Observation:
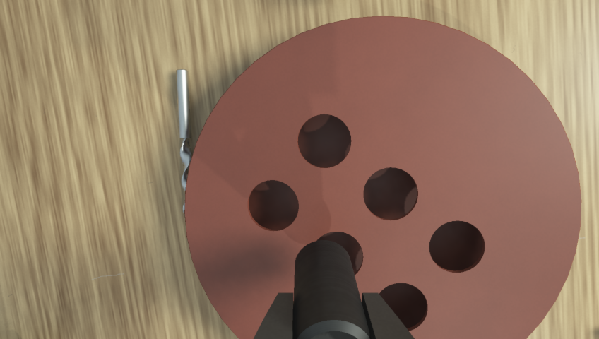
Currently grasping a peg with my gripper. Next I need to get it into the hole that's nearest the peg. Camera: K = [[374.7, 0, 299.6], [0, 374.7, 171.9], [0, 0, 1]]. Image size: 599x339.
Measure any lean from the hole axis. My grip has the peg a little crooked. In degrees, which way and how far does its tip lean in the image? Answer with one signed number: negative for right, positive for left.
6°

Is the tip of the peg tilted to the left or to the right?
The tip is tilted to the left.

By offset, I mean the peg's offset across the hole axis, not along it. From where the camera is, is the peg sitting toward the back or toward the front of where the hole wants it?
front

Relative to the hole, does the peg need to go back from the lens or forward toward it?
Back from the lens, 3.7 mm.

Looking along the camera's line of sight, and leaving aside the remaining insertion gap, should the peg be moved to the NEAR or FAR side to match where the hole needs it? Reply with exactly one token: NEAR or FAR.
FAR

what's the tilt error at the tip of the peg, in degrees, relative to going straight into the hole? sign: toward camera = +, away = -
+8°

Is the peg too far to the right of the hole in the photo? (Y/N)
N

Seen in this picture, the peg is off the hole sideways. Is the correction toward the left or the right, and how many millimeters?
Toward the right, 6.2 mm
